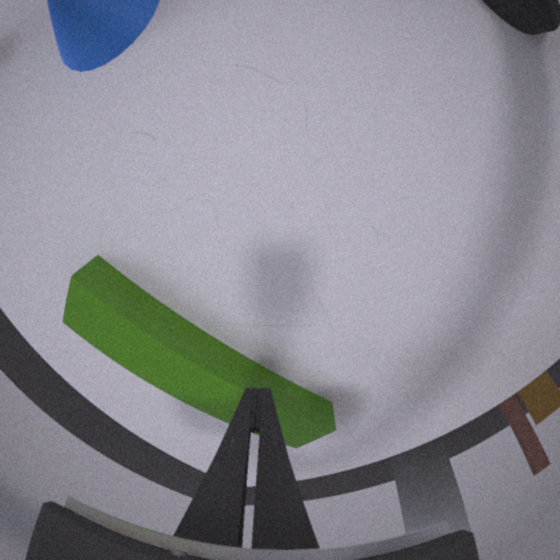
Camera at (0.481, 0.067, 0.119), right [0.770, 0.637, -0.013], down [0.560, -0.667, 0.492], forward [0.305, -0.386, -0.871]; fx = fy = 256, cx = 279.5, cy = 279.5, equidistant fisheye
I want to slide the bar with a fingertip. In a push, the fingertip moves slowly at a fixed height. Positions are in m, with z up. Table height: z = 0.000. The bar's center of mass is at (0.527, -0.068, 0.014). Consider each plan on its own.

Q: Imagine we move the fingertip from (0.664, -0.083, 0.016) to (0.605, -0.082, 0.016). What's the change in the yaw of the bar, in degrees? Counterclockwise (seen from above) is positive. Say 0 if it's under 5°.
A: 0

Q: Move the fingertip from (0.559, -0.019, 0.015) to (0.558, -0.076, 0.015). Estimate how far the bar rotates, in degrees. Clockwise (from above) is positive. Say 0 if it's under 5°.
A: 20

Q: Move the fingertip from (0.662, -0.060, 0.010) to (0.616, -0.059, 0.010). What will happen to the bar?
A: It slides along with almost no turn.
